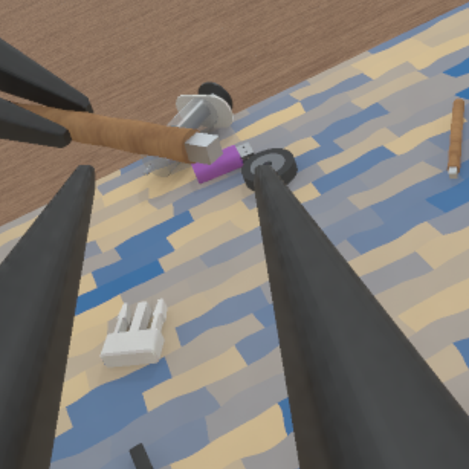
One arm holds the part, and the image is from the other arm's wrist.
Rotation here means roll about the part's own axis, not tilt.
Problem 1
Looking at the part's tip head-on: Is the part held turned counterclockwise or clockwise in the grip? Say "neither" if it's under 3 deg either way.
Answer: clockwise

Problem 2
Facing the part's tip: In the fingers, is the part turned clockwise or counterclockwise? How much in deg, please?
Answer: clockwise, 15 deg

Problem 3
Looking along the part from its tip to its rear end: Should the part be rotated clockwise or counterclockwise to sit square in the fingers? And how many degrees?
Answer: counterclockwise, 15 deg
